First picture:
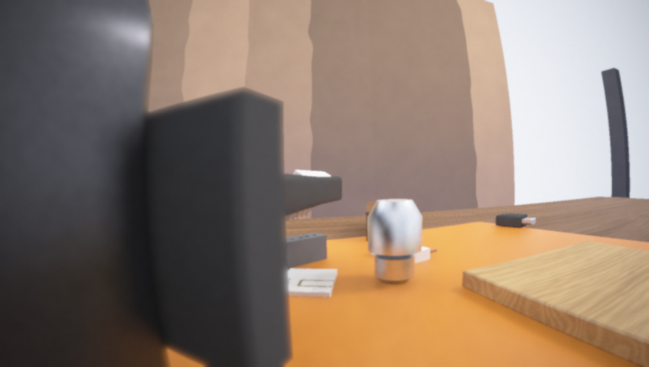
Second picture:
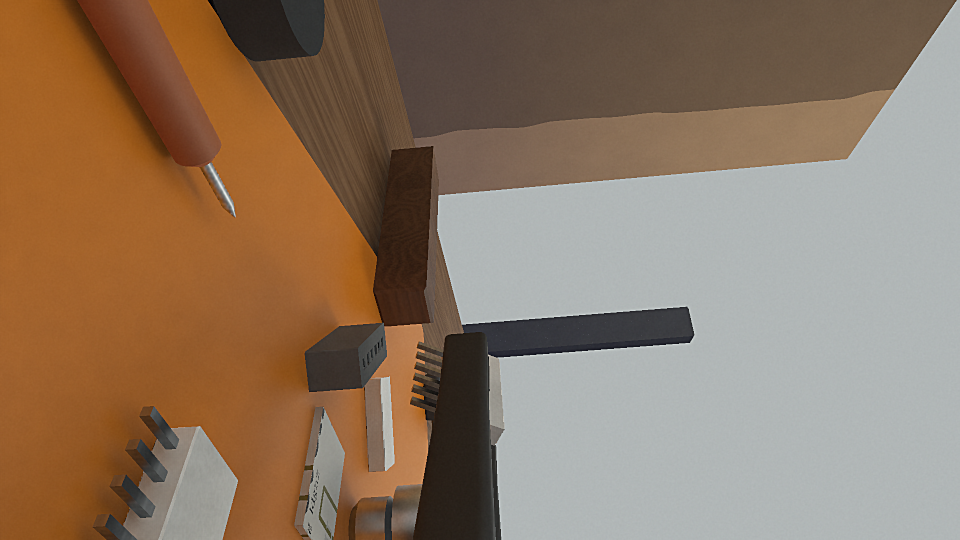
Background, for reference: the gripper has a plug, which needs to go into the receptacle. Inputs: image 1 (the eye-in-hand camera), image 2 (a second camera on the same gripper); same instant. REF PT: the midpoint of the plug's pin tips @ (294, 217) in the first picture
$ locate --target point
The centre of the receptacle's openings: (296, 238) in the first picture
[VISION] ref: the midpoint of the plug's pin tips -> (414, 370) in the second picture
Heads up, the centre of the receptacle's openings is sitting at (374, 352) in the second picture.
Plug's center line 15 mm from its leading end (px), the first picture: (306, 192)
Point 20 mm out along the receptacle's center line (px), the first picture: (294, 200)
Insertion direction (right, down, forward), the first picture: [0.02, 1.00, 0.01]
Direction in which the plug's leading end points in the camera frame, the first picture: [-0.44, 0.88, 0.20]
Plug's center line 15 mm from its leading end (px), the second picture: (464, 387)
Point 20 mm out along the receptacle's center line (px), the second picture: (444, 346)
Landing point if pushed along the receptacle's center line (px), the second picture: (372, 373)
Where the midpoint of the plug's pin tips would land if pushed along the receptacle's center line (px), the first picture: (295, 240)

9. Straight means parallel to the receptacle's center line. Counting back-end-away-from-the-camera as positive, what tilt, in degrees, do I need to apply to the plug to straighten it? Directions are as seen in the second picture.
-19 degrees

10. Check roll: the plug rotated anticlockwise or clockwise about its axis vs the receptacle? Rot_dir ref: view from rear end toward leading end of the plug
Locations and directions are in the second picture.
Anticlockwise

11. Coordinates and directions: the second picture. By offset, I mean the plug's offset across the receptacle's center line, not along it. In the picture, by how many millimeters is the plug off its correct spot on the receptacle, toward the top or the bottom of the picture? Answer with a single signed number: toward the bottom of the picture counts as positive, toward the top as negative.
+6 mm

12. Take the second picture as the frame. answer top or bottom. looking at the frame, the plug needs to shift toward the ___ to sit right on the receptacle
top

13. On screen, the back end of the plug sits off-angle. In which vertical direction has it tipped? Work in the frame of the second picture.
Down

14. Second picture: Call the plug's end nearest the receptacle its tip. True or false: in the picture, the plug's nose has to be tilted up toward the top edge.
False

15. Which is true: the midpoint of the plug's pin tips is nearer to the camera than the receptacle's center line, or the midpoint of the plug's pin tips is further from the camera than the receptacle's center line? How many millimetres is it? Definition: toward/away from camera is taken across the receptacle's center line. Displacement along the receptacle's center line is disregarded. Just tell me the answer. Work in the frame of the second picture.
3 mm nearer

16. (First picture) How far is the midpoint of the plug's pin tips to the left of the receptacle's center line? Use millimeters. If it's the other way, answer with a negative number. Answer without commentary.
1

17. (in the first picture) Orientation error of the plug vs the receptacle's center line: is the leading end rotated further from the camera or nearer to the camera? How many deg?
15° further

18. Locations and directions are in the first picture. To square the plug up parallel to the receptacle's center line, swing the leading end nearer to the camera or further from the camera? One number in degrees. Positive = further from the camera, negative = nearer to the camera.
-15
